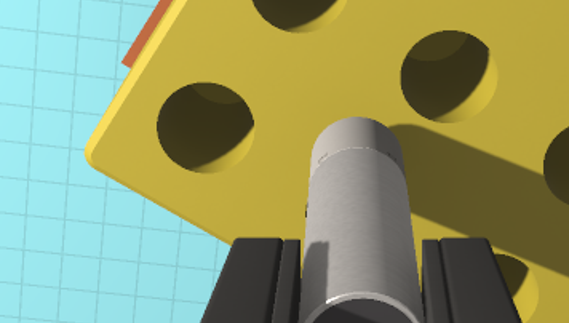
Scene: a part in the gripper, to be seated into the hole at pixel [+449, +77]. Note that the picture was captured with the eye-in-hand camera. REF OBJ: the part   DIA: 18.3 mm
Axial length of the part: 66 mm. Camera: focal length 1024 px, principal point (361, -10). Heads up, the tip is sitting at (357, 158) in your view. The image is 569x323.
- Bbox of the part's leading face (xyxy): [311, 116, 402, 200]
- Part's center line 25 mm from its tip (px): (358, 217)
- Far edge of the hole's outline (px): (457, 122)
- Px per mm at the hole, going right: 4.9
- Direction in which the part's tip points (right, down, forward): [-0.01, -0.25, 0.97]
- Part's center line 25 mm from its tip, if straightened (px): (360, 216)
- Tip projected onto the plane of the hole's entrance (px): (356, 146)
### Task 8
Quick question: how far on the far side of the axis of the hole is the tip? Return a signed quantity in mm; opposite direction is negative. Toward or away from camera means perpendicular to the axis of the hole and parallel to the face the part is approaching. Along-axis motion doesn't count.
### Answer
11
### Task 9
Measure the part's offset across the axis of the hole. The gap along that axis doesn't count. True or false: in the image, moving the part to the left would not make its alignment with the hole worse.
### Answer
False
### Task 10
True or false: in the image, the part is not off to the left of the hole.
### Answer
False
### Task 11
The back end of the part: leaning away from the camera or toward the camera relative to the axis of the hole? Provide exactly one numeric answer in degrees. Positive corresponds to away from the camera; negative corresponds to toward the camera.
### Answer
0
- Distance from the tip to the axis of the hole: 24 mm
